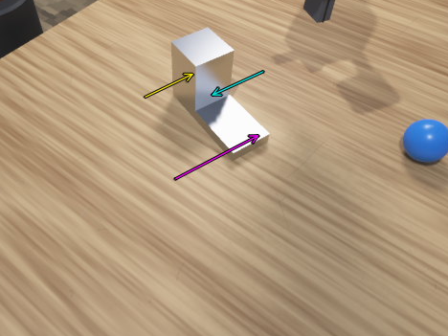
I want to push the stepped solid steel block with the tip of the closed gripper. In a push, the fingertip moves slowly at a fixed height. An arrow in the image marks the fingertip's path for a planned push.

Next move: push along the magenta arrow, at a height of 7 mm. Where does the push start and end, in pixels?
From [175, 178] to [257, 135]

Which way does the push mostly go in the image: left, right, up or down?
right

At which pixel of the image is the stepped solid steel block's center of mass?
[207, 85]

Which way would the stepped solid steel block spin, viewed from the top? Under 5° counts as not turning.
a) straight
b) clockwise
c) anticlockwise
c
